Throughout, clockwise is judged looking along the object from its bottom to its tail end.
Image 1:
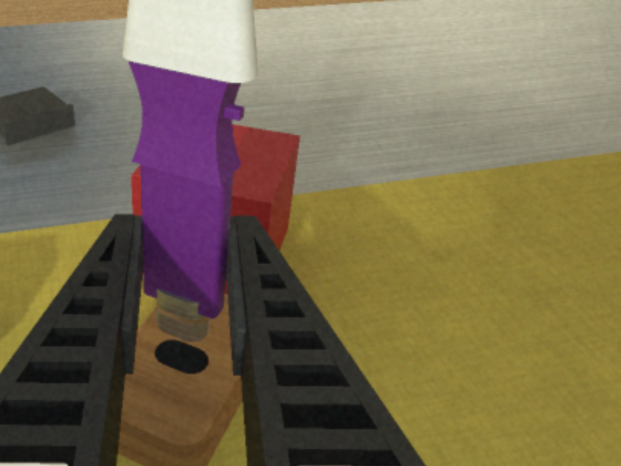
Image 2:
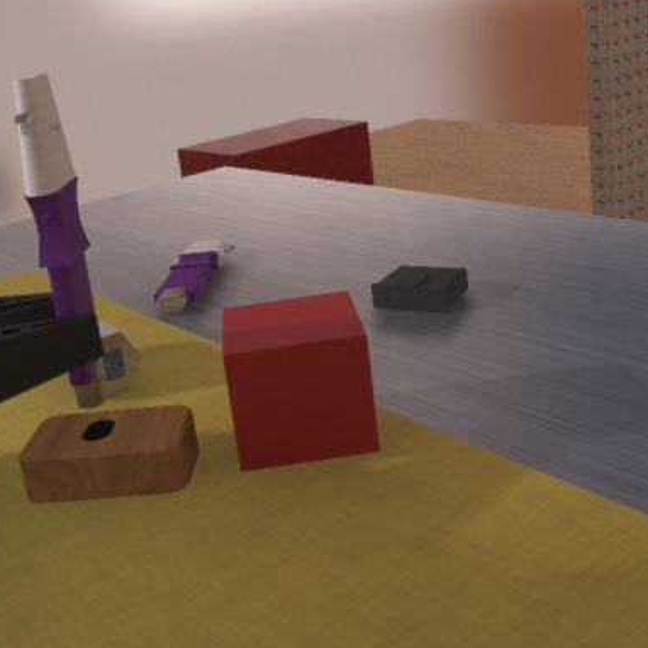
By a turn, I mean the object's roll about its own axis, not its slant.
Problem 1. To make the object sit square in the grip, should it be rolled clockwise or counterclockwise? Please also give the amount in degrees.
Clockwise, 27°
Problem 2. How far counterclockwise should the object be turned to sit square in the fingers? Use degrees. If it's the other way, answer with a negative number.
-27
